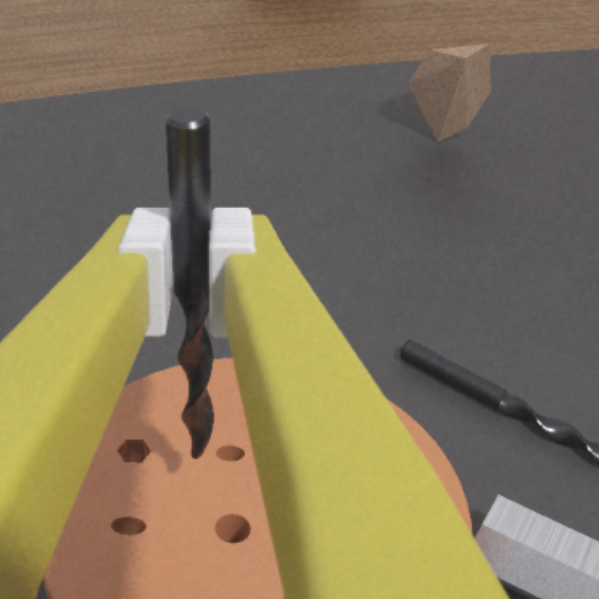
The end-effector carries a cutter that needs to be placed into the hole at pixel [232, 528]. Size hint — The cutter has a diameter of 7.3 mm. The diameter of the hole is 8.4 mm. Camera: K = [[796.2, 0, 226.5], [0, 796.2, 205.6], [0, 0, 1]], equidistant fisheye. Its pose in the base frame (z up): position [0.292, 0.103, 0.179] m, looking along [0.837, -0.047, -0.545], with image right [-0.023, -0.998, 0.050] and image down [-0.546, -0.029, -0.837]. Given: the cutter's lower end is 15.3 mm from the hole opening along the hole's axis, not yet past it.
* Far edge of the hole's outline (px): (233, 514)
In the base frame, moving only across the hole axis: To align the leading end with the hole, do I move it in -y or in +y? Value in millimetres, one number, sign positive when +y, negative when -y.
-8.3
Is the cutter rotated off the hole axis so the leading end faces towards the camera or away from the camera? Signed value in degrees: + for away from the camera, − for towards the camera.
0
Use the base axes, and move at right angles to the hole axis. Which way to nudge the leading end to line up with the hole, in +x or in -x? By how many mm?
-x, 12.1 mm
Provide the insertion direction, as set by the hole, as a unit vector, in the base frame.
[0.00, 0.00, -1.00]
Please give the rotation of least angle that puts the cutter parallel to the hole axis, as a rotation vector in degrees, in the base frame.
[3, 0, 0]
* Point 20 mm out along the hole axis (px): (237, 477)
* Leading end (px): (198, 447)
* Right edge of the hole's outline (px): (250, 529)
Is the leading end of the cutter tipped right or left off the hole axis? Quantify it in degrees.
Right, 3 degrees
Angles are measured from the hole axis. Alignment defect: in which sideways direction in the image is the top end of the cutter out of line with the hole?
Left
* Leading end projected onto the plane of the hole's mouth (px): (197, 487)
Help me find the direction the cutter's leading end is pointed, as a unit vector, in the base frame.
[0.00, -0.05, -1.00]
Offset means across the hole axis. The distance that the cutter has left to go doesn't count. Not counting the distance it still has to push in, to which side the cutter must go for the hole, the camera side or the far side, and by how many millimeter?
To the camera side, 11.5 mm.
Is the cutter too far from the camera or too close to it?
Too far from the camera, by 11.5 mm.
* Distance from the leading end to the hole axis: 14.6 mm
